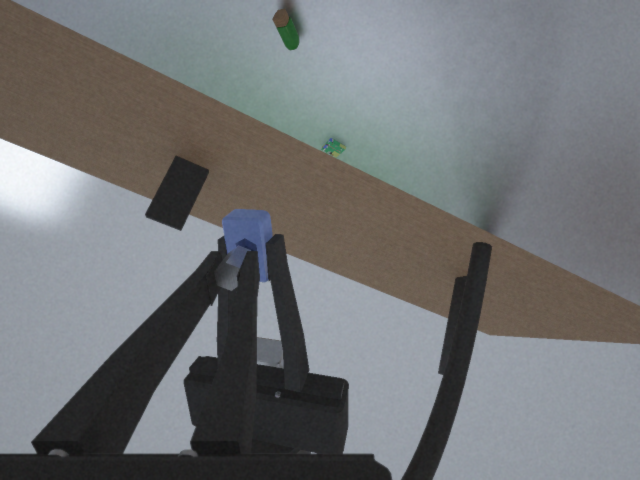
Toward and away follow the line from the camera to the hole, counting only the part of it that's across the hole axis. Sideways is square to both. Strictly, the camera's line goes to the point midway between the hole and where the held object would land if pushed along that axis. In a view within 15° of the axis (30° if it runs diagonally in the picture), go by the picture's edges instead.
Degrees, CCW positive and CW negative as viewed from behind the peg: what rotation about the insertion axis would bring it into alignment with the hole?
-5°
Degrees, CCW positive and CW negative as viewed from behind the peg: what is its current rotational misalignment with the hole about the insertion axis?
5°
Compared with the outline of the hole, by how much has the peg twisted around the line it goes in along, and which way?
Anticlockwise, 5°.
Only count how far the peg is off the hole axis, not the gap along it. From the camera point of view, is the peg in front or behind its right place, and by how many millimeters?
In front, 1.5 mm
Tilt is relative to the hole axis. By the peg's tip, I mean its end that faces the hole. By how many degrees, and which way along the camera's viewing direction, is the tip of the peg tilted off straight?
16° away from the camera
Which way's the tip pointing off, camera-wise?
Away from the camera.
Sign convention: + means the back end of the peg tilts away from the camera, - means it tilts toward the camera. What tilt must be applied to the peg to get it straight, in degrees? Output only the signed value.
+16
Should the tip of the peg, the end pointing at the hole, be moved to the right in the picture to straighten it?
Yes
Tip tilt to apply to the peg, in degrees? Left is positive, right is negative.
-4°
